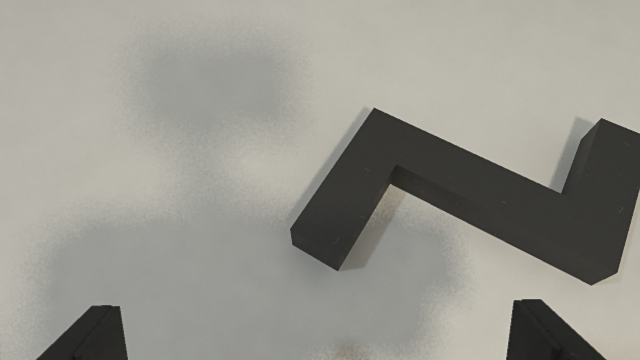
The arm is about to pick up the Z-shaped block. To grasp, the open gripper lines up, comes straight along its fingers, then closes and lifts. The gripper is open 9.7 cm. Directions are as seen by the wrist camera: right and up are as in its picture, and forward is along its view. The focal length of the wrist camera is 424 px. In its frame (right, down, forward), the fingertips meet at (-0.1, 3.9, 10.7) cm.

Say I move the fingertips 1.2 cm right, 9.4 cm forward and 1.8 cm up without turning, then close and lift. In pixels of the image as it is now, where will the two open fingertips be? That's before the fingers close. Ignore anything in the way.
(242, 226) and (447, 224)

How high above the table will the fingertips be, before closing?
2.6 cm

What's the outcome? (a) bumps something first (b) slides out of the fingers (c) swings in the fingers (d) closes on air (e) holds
b

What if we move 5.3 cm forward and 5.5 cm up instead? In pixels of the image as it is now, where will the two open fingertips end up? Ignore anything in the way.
(190, 140) and (446, 137)
